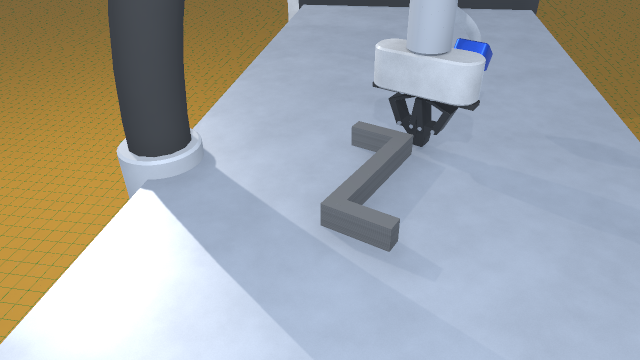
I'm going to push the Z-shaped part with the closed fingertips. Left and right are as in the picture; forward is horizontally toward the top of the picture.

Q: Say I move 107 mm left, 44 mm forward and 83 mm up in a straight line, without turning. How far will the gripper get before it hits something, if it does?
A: All the way
